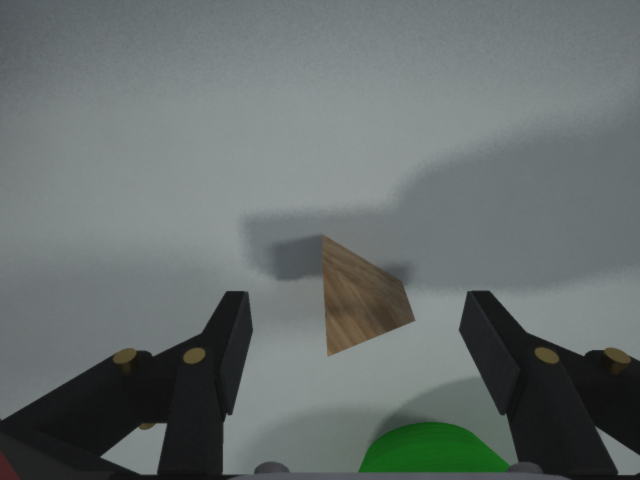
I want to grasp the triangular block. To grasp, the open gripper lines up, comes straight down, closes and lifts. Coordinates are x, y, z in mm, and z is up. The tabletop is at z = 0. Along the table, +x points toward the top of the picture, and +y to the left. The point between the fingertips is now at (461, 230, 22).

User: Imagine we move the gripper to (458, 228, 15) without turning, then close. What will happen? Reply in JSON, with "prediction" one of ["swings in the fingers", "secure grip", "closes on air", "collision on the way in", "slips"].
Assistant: {"prediction": "secure grip"}
